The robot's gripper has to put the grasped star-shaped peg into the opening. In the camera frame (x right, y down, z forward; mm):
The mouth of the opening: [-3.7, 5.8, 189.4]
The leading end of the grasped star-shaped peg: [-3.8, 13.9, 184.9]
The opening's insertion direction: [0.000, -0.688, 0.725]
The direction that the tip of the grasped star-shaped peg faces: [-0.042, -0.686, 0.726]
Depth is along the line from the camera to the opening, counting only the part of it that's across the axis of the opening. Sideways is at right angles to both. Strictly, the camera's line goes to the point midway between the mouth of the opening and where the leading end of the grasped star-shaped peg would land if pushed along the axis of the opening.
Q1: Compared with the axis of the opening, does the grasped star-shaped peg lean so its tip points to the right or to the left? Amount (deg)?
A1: Left, 2°
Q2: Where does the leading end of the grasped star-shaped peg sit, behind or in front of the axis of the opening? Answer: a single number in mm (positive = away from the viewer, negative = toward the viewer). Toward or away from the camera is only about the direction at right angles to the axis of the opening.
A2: +3
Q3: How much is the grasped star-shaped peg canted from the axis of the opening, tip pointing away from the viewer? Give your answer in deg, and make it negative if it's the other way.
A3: 0
